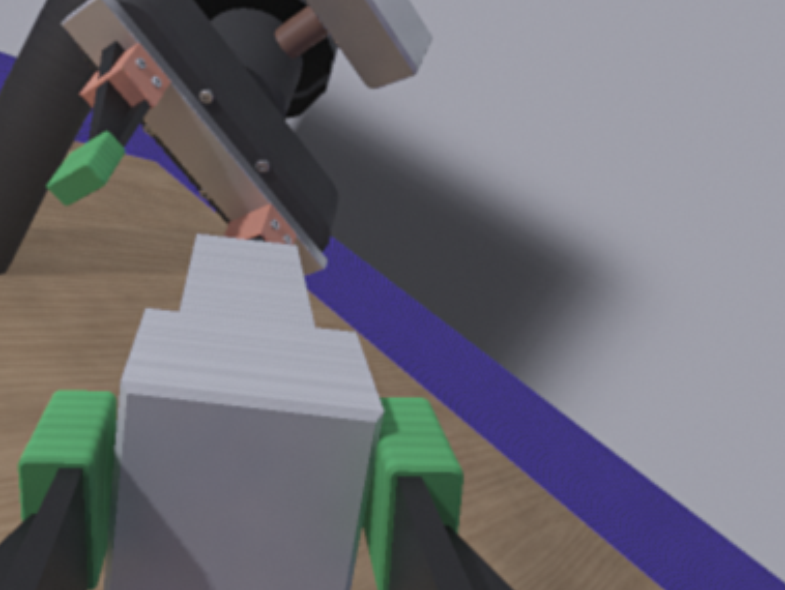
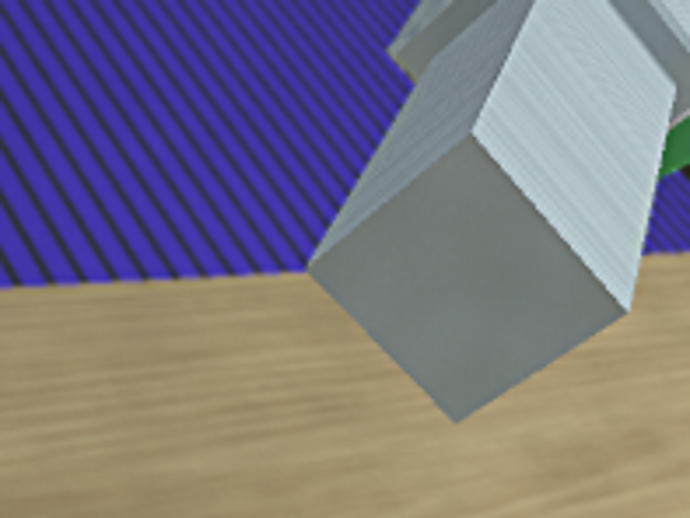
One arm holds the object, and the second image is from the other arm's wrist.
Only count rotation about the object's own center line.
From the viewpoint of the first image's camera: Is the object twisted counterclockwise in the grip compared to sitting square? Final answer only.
No
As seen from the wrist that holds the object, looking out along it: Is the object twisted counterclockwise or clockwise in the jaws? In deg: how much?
Clockwise, 6°
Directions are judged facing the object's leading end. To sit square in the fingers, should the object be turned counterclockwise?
No
